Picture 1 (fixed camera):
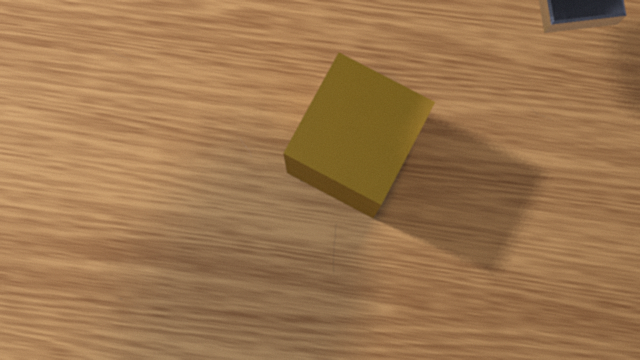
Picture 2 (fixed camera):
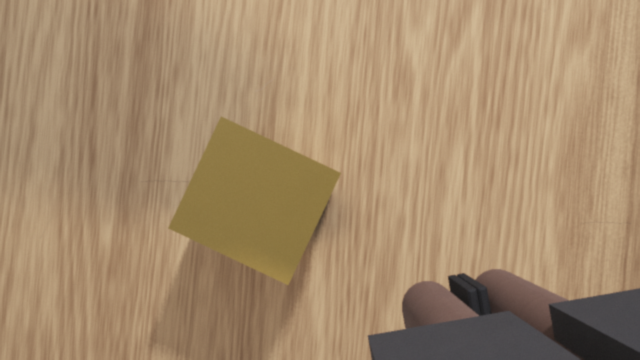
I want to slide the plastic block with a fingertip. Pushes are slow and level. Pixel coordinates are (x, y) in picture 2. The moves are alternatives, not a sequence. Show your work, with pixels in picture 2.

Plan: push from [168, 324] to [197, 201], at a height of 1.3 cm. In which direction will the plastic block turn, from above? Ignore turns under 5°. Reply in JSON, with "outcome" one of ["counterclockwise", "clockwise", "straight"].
Center of mass: [261, 198]
Looking along the push, its line passes 2.1 cm left of the center of mass.
Pushing on the left turns it clockwise.
Answer: {"outcome": "clockwise"}

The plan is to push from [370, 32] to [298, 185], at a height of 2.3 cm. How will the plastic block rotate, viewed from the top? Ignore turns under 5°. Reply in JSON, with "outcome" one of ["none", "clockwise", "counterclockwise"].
Center of mass: [261, 198]
Looking along the push, its line passes 0.9 cm left of the center of mass.
Pushing on the left turns it clockwise.
Answer: {"outcome": "clockwise"}

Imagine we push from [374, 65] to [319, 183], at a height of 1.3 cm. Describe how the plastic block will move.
Center of mass: [261, 198]
Looking along the push, its line passes 1.5 cm left of the center of mass.
Pushing on the left turns it clockwise.
Answer: It slides, and turns clockwise by about 25° (seen from above).

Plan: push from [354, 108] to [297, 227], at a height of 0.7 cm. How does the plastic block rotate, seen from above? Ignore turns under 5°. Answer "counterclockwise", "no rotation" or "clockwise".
Center of mass: [261, 198]
Looking along the push, its line passes 1.4 cm left of the center of mass.
Pushing on the left turns it clockwise.
Answer: clockwise
